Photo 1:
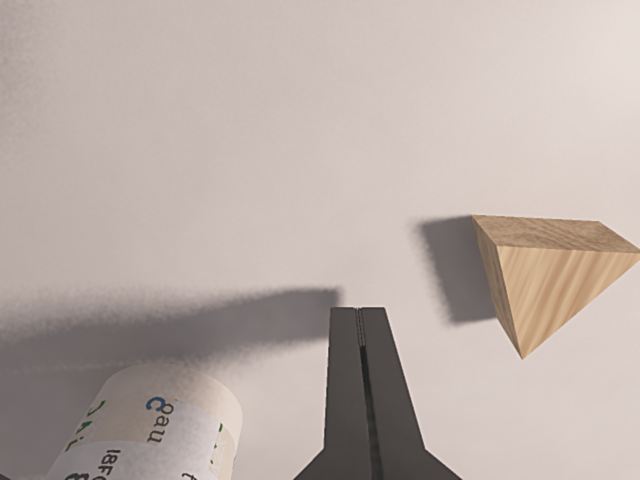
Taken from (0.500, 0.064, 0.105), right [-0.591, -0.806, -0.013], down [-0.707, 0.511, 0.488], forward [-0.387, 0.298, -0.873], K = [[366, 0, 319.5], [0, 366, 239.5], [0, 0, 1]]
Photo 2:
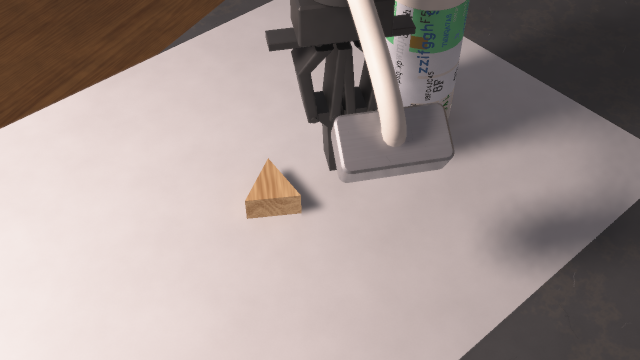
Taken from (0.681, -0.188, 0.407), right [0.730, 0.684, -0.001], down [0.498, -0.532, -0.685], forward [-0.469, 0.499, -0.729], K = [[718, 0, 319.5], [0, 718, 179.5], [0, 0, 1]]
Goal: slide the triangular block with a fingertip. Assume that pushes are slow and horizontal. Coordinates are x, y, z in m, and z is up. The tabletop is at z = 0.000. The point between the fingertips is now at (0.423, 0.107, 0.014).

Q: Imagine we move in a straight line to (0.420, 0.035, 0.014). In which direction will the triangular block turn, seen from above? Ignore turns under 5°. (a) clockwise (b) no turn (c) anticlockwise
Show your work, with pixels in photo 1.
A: The push goes from (356, 335) to (581, 229).
In photo 1, it goes mostly right.
The center of mass is at (535, 272). Projected to the push's height, it's at (542, 279).
The push's line passes above the center of mass.
Pushing right, above the center of mass, turns it clockwise.
Answer: a

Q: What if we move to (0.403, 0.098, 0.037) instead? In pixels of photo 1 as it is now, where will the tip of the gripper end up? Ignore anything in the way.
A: (427, 421)
